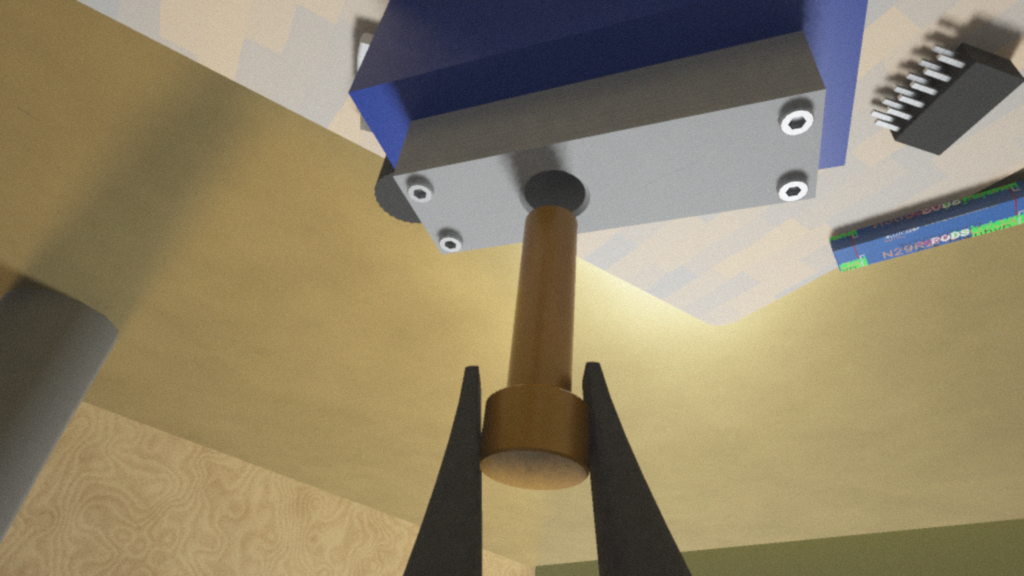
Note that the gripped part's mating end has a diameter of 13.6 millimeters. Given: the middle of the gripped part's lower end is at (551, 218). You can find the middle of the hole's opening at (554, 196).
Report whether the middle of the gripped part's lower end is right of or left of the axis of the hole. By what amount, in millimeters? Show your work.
Tip at (551, 218), hole at (554, 196)
Gap along the axis ≈ 3.2 mm
Pushed straight in, it lands at (552, 210)
Its miss has a component of 1.2 px left
Scale that way ≈ 3.87 px/mm
Offset = 1.2 / 3.87 = 0.3 mm
=> 0.3 mm left
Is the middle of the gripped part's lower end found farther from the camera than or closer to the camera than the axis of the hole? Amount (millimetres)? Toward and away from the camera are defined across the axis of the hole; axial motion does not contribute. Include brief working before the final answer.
Tip at (551, 218), hole at (554, 196)
Gap along the axis ≈ 3.2 mm
Pushed straight in, it lands at (552, 210)
Its miss has a component of 13.2 px farther from the camera
Scale that way ≈ 2.8 px/mm
Offset = 13.2 / 2.8 = 4.7 mm
=> 4.7 mm farther
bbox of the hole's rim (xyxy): [523, 173, 585, 218]
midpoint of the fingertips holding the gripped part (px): (531, 373)
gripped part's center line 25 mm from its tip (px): (545, 296)
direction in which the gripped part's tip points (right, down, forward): [0.09, -0.79, 0.60]
